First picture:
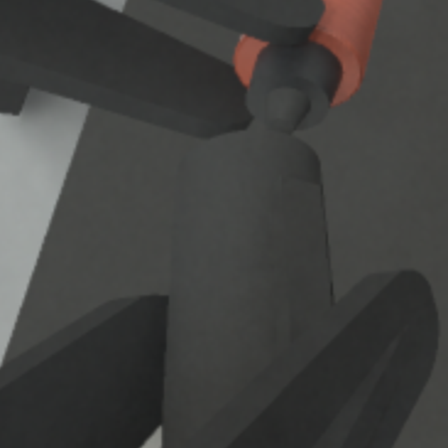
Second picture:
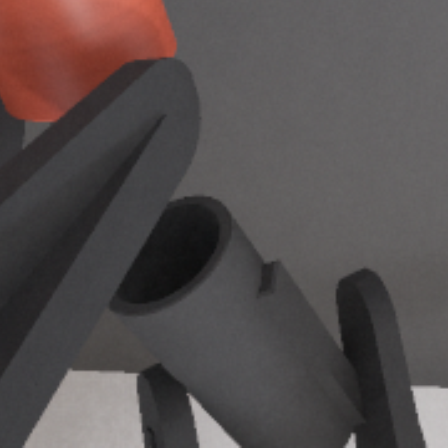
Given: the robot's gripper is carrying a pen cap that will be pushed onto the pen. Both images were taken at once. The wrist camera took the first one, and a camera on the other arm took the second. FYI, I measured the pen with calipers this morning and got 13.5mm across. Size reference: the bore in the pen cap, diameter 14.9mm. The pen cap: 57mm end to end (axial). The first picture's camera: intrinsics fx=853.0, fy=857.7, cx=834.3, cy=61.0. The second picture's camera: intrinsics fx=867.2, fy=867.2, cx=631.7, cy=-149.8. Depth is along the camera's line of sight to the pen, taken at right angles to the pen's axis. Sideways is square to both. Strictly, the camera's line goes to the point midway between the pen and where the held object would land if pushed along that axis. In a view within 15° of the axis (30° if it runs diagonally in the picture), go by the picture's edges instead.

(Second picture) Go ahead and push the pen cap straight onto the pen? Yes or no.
No. Tilt the pen cap's back end 10 deg left and 8 deg to the near side, pivoting on its leading end. Shift the pen cap 2.6 mm to the far side. Then guide it straight on.
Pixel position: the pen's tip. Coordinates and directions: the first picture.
(279,128)
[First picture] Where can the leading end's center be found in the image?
(250,172)
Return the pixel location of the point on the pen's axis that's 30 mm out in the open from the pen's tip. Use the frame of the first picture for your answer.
(230,271)
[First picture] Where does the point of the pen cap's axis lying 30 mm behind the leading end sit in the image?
(255,341)
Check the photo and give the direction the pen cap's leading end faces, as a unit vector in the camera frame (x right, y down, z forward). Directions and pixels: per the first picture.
[-0.45, -0.63, 0.63]
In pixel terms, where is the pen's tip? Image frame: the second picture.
(133,169)
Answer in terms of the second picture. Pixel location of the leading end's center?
(166,251)
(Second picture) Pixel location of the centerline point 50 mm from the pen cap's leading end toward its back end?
(293,408)
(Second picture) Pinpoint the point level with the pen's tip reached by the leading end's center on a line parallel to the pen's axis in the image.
(138,179)
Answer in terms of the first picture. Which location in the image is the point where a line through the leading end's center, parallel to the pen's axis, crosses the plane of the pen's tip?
(271,116)
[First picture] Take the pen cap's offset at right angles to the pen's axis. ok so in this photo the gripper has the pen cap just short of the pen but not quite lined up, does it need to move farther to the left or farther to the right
farther to the right
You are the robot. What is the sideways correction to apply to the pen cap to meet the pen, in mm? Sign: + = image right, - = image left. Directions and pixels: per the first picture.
+1.7 mm
